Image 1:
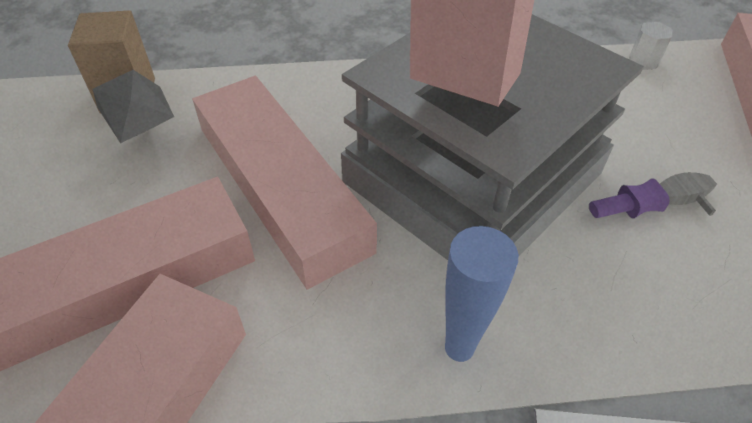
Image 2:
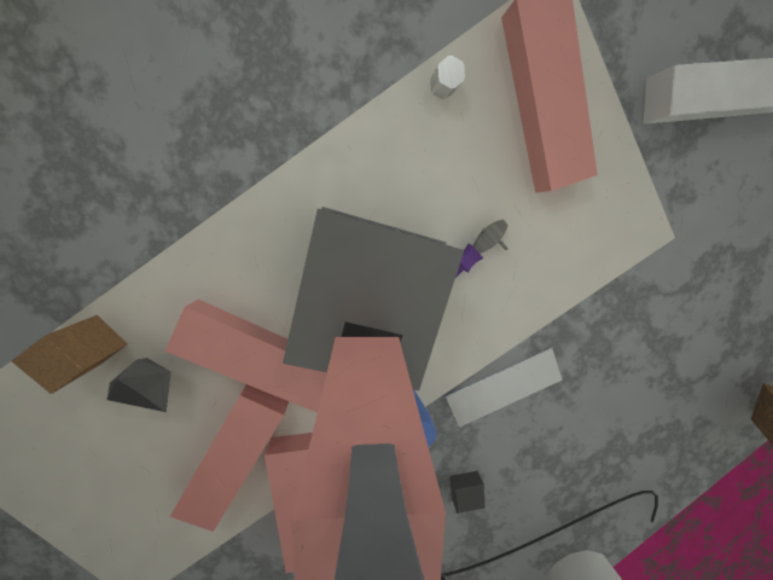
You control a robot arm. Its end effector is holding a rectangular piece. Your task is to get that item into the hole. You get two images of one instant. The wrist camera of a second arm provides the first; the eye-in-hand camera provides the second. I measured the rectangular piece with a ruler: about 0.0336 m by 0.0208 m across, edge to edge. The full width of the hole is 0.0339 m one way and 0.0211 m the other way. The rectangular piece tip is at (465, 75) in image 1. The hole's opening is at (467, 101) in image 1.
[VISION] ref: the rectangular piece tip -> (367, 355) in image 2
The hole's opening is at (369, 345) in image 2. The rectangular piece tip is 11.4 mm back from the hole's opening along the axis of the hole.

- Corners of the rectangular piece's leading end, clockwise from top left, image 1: (435, 48), (520, 73), (498, 106), (409, 78)
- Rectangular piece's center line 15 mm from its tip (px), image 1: (468, 39)
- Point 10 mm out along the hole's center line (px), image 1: (470, 79)
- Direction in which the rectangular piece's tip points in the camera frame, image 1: [0.03, 0.65, 0.76]
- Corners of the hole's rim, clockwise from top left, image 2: (345, 321), (402, 334), (393, 367), (336, 355)
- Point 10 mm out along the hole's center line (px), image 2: (370, 352)
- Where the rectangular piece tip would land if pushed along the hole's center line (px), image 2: (366, 347)
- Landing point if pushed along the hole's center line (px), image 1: (461, 101)

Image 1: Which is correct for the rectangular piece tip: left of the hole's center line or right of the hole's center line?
Left

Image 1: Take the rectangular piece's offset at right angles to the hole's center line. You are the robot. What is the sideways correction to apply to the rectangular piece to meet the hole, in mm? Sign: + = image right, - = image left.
+2.3 mm

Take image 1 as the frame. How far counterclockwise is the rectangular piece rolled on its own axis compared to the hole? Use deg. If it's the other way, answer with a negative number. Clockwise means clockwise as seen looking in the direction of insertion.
14

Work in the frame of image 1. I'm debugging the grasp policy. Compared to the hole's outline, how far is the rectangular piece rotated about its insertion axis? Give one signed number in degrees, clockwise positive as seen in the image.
-14°

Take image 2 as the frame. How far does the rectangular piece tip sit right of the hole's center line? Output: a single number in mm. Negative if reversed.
-2.1

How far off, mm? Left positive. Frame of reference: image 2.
2.1 mm
